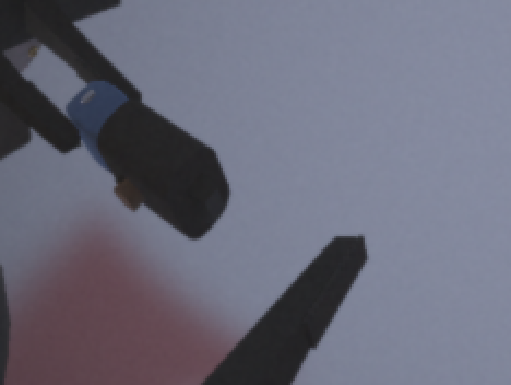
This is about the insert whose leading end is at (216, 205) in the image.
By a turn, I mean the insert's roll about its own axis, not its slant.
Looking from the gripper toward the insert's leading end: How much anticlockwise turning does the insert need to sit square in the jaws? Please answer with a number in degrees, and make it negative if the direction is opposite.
19
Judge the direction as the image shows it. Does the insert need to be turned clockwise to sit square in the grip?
yes
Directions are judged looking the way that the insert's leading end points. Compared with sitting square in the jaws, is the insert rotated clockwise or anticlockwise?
clockwise
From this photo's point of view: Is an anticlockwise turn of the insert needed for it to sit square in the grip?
no
